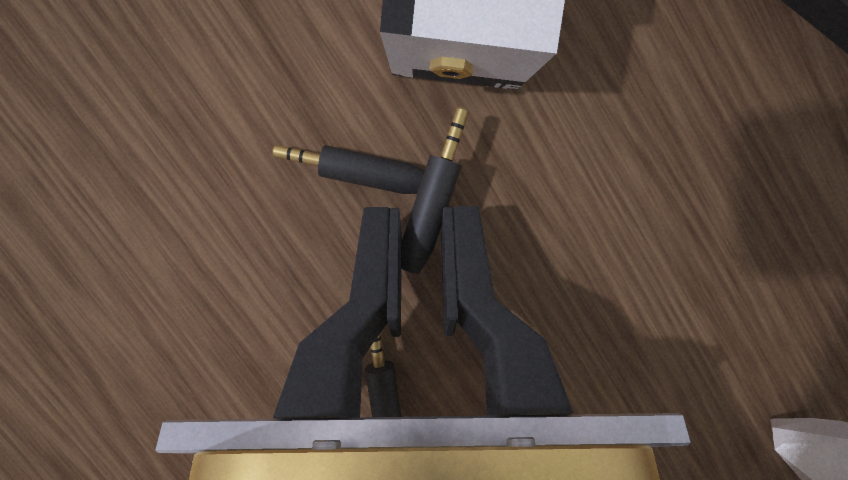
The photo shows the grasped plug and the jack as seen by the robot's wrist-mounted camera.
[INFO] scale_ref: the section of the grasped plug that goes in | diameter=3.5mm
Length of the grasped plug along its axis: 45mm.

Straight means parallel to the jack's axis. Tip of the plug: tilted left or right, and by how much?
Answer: Right by 11.9°
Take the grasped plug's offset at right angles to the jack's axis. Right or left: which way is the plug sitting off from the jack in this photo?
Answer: right
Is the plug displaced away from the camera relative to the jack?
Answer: Yes
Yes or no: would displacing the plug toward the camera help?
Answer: Yes
